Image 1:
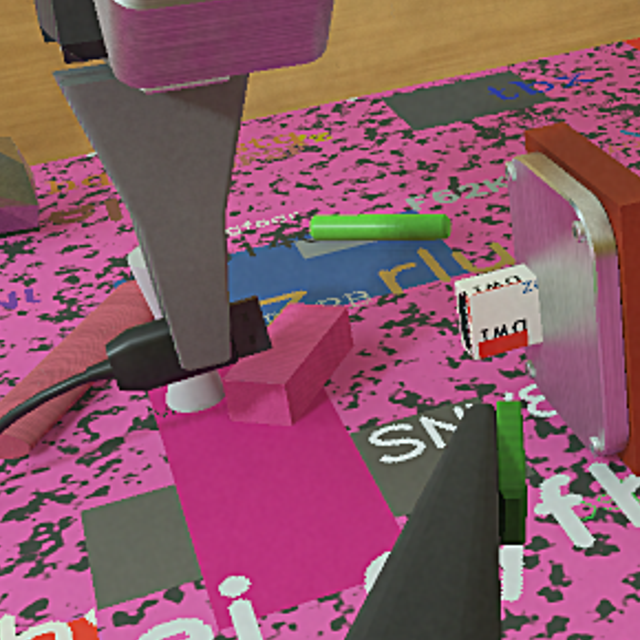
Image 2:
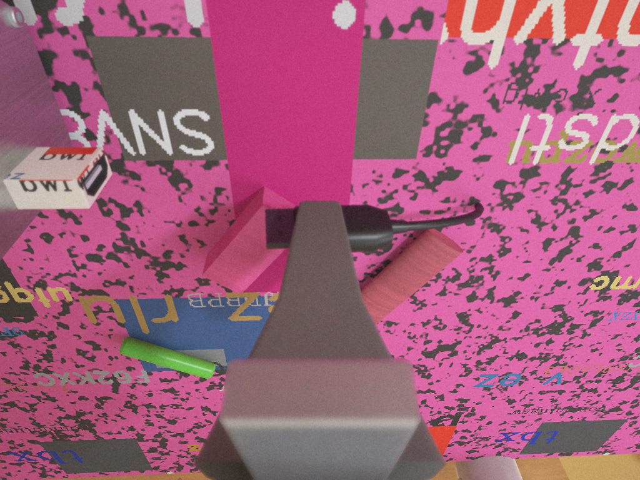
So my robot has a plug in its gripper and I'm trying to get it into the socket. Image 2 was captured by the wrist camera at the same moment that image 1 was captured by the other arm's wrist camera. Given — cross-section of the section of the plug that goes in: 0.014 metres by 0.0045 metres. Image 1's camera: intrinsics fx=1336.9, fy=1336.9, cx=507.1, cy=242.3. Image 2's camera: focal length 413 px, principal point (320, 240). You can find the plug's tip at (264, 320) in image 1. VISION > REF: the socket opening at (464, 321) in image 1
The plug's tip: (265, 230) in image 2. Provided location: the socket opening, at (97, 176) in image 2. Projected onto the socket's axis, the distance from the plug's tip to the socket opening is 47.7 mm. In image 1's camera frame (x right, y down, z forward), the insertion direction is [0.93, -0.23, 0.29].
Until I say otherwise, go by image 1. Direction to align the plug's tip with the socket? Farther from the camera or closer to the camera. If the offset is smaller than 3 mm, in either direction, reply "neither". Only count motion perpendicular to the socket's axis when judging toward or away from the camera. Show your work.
Image 1: tip at (264, 320), socket at (464, 321)
Image 2: tip at (265, 230), socket at (97, 176)
Let g be the gap along the axis, d the offset away from image 1's camera, and s the offset downward in image 1
s ≈ -13.0 mm
In image 1 it looks 48.7 mm out along the axis: 0.97 g + 0.25 d = 48.7
In image 2 it looks 16.4 mm across the axis (down is positive): 0.52 d - 0.86 s = 16.4
Solving: g = 47.6 mm, d = 10.0 mm
So: Closer

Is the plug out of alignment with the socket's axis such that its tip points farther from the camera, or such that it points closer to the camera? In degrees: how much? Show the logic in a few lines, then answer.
If it were straight, the plug would be seen about 84° from end-on
It's seen about 88° from end-on
Its rear end leans 88 - 84 = 4° farther from the camera, so its tip points closer to the camera
So: Closer, 4°

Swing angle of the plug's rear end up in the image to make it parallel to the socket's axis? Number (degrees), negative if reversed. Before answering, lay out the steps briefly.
Tip at (264, 320)
30 mm back along its center line: (146, 357)
If it were straight, that would be at (144, 351)
The difference has a component of 6.0 px down in the image
At about 4.05 px/mm, that's 6.0 / 4.05 = 1.5 mm
Its rear end leans asin(1.5 / 30) = 3° that way, so its tip points up in the image
So: 3

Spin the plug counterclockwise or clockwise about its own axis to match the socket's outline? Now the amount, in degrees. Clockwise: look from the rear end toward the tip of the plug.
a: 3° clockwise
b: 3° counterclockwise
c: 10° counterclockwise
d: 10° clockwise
d

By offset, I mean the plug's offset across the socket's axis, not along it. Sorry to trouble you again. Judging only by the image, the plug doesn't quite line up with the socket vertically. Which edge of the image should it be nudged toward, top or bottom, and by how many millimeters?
Bottom, 13.0 mm

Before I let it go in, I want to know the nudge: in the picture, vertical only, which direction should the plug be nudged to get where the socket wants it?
Down

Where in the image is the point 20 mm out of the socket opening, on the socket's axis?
(389, 341)

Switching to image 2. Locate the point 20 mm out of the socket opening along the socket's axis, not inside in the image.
(167, 176)

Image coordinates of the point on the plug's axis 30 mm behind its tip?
(361, 227)

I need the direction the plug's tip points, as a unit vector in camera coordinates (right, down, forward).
[-0.99, 0.03, -0.14]

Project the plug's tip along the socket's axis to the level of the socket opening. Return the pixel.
(105, 232)

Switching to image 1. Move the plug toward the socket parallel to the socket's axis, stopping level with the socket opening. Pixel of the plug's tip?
(442, 275)
